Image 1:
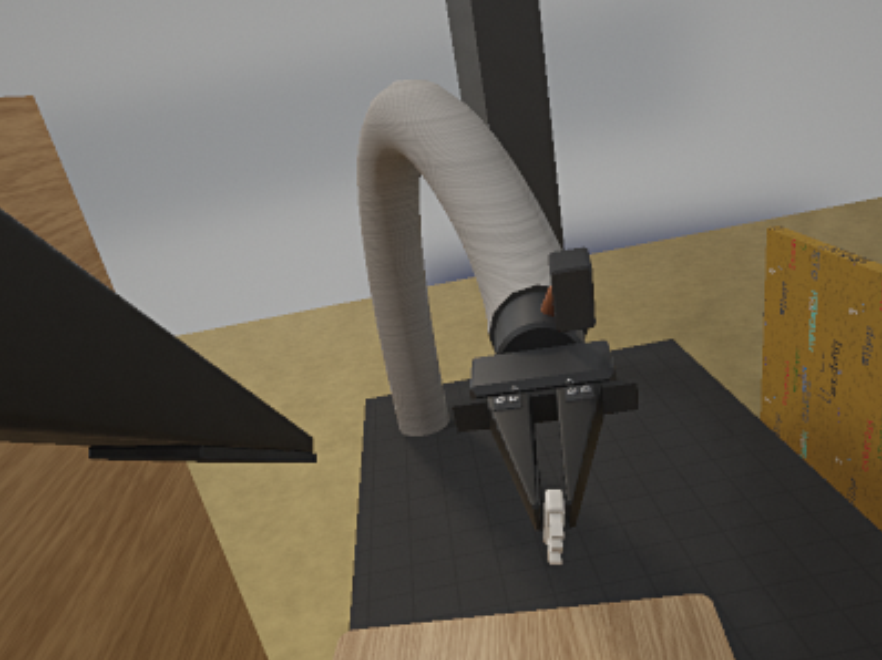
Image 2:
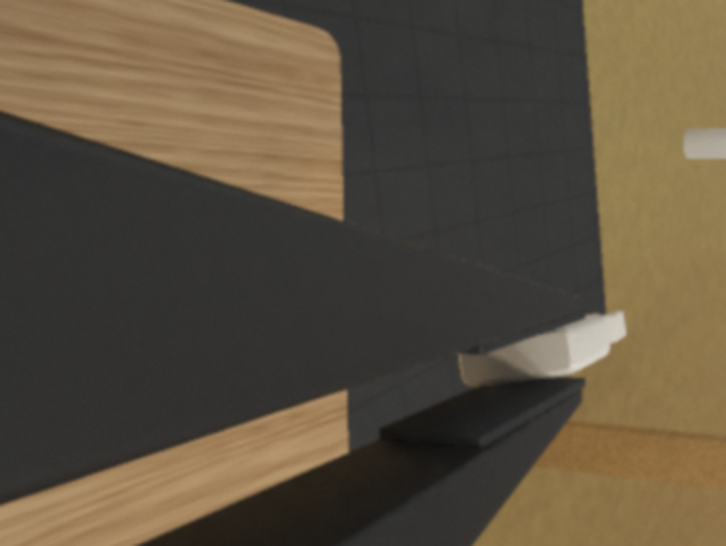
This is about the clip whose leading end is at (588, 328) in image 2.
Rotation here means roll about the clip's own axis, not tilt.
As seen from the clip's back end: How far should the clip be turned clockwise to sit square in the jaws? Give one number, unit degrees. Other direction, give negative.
10
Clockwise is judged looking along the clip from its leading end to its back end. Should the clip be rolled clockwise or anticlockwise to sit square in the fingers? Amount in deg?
10 degrees anticlockwise
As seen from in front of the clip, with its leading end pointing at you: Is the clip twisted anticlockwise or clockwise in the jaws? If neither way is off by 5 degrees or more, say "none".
clockwise
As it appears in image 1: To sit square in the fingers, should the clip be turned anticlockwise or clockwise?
anticlockwise
